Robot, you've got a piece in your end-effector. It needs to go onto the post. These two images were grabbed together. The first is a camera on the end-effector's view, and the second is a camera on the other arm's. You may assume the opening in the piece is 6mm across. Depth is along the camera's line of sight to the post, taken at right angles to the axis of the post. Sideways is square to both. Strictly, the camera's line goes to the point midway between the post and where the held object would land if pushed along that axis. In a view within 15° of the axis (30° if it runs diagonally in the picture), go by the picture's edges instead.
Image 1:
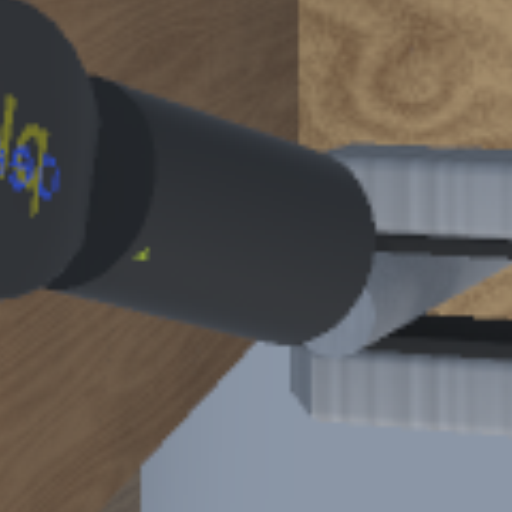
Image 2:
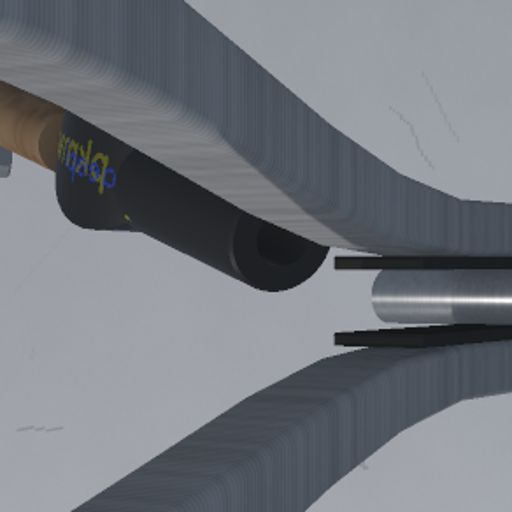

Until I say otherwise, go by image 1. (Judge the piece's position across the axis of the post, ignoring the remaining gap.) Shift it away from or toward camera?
Away
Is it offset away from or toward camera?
Toward
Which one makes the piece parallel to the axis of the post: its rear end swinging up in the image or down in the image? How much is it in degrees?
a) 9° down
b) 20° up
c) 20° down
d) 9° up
c
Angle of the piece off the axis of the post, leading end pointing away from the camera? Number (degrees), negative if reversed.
-7
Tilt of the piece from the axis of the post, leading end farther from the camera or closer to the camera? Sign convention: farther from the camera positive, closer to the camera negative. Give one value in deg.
-7
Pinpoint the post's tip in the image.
[332, 313]
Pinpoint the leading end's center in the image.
[293, 246]
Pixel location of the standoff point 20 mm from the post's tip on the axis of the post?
[226, 367]
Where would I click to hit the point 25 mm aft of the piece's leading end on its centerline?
[40, 173]
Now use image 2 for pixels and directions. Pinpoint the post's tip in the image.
[389, 295]
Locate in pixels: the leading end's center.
[284, 238]
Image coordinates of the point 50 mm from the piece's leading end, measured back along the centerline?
[51, 134]
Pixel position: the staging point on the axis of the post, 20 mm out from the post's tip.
[230, 293]
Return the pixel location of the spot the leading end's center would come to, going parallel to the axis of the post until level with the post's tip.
[380, 237]
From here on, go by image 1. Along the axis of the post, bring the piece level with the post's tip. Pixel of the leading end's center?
[352, 221]
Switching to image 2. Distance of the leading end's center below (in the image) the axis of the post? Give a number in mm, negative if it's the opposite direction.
-5.8
